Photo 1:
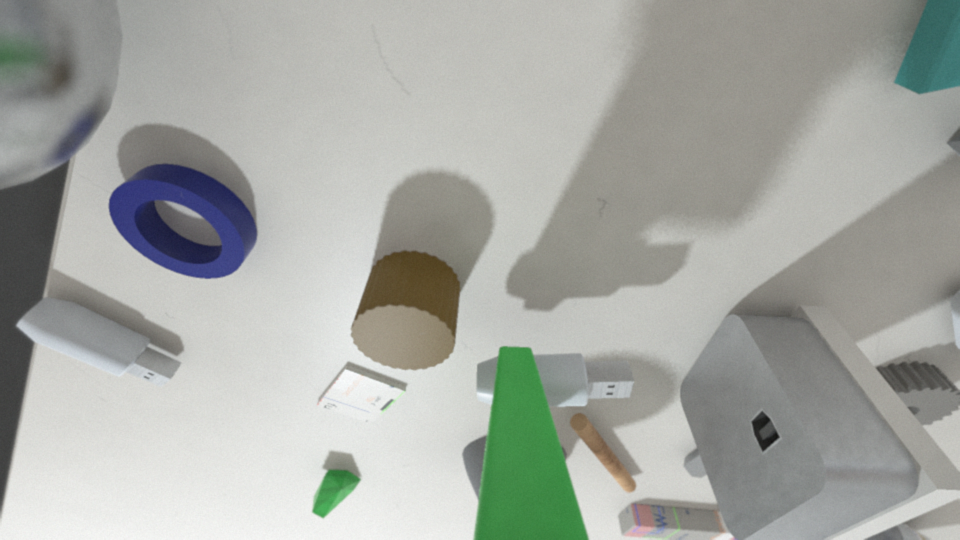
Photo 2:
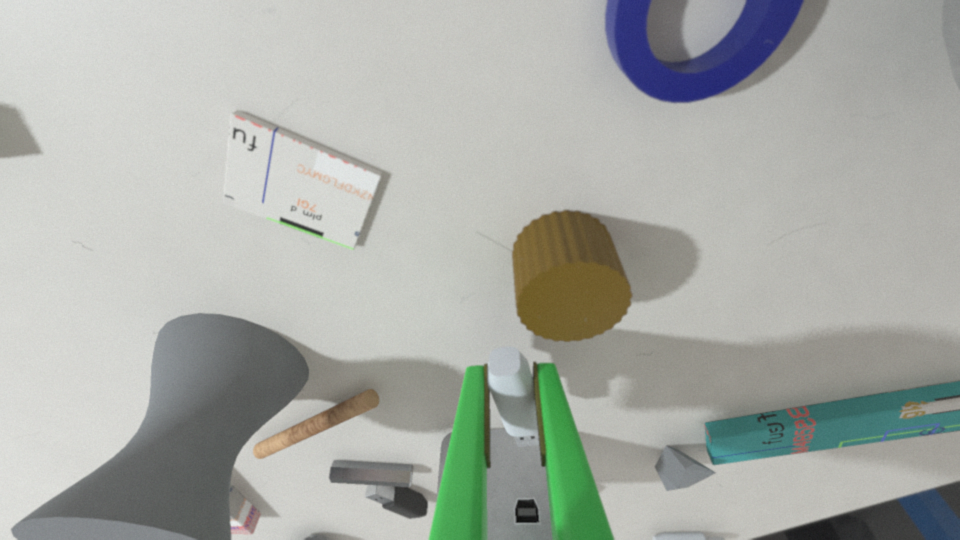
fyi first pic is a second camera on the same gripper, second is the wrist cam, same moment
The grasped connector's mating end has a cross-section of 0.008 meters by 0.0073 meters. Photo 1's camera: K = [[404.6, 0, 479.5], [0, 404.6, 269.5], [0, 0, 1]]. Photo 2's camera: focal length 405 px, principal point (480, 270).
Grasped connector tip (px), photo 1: (629, 377)
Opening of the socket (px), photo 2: (526, 510)
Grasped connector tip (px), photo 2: (529, 435)
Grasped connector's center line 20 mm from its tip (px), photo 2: (518, 403)
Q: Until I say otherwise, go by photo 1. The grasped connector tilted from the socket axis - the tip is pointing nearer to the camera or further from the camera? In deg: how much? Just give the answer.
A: 7° nearer
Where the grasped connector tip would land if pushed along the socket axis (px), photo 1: (747, 383)
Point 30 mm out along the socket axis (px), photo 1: (646, 424)
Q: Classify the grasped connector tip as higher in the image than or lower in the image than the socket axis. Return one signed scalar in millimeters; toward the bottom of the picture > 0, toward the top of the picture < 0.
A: -11.6
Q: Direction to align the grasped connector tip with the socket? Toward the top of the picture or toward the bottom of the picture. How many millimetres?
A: 11.6 mm down
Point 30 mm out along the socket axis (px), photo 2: (524, 476)
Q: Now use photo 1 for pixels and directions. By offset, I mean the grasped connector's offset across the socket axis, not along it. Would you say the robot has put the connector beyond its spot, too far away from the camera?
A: Yes
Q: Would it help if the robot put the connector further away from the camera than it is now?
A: No
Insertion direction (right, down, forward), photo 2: [0.10, 0.75, 0.65]
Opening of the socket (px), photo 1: (763, 430)
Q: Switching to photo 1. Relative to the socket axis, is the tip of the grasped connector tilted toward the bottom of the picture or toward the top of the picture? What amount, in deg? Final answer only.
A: 4° up
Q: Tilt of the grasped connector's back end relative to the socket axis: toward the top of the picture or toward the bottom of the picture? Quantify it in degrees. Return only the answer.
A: 4° down
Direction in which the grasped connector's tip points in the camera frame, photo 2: [0.24, 0.74, 0.63]
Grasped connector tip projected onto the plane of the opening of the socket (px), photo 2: (531, 476)
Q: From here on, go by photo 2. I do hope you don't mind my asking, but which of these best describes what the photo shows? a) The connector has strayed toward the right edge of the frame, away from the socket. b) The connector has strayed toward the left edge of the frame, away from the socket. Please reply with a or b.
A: a
